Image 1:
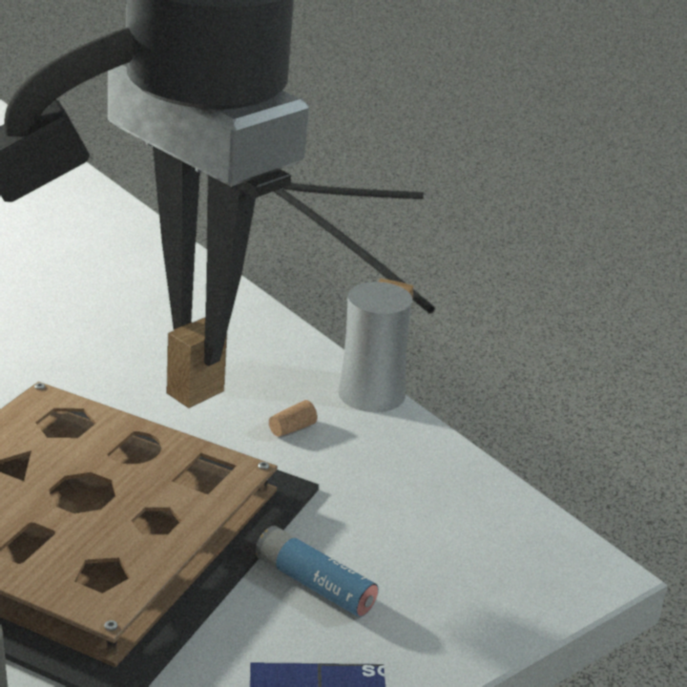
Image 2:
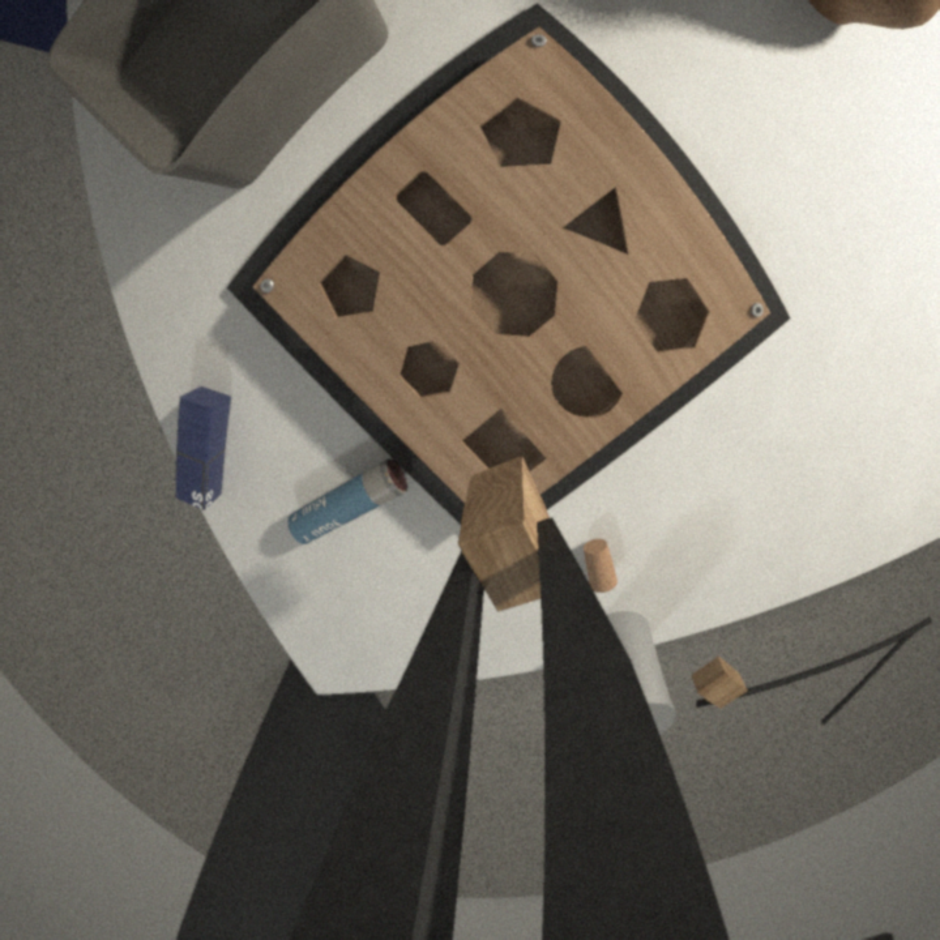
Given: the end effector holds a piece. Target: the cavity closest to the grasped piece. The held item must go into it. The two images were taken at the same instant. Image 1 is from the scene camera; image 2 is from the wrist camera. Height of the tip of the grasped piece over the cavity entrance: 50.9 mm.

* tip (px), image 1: [195, 393]
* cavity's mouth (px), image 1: [204, 473]
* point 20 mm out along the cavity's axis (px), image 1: [204, 442]
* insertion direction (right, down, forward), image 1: [-0.06, 0.85, 0.52]
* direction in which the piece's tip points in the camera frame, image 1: [-0.09, 0.84, 0.53]
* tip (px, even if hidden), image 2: [511, 497]
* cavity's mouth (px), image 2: [504, 450]
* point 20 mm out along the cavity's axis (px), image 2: [504, 470]
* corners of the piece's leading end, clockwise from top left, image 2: [472, 476], [521, 457], [548, 517], [502, 534]
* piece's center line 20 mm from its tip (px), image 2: [510, 532]
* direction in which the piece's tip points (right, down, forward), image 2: [0.09, -0.44, 0.90]
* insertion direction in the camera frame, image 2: [0.05, -0.42, 0.91]
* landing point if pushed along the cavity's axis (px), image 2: [508, 440]
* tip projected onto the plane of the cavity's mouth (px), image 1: [195, 473]
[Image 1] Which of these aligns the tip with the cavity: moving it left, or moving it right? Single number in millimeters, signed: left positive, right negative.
-4.8
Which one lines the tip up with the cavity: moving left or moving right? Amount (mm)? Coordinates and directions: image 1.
4.8 mm right
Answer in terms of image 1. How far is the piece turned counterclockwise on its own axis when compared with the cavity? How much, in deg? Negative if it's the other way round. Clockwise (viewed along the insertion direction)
-16.7
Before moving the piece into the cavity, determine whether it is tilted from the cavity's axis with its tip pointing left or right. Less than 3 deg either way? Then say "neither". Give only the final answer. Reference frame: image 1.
neither
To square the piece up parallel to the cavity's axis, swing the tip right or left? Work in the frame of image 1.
right
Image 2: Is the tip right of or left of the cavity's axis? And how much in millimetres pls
1.9 mm right
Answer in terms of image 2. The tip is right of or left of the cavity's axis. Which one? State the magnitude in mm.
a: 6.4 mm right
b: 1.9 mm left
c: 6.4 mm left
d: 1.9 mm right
d
